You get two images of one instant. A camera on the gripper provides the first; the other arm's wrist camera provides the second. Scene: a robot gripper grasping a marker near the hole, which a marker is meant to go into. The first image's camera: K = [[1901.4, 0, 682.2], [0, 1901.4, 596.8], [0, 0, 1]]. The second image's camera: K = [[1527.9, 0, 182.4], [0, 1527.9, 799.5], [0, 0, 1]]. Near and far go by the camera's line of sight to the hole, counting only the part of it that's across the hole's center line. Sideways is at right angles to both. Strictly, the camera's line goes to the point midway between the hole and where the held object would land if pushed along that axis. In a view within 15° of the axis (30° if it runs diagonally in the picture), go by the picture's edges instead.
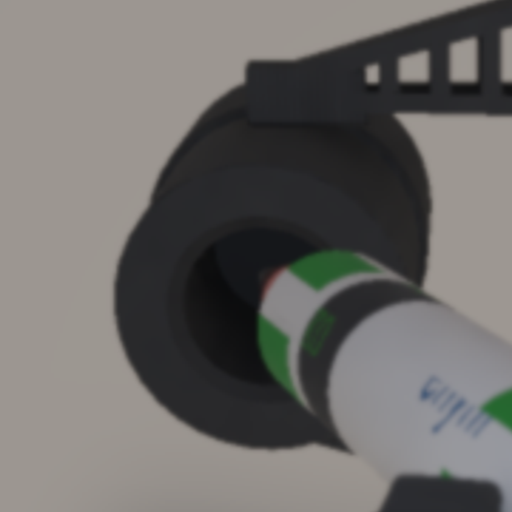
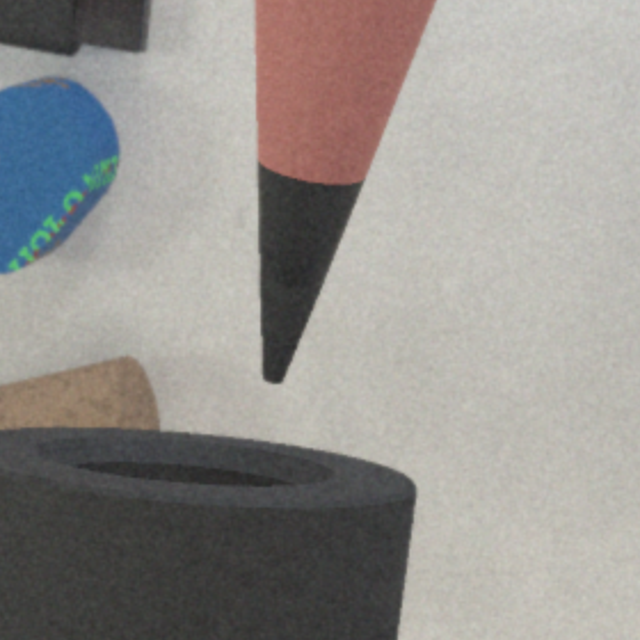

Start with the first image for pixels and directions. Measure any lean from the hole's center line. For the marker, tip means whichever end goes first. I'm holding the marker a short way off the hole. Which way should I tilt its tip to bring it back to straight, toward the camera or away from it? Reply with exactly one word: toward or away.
toward
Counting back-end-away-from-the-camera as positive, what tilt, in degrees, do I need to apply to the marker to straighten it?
11 degrees
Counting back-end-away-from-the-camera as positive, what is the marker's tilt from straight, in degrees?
-11 degrees
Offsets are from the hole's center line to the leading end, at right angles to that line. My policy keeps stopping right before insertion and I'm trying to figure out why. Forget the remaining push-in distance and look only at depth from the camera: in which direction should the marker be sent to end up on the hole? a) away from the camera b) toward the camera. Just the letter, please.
a
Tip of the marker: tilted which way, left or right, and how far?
15° to the left
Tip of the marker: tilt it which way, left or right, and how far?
15° to the right
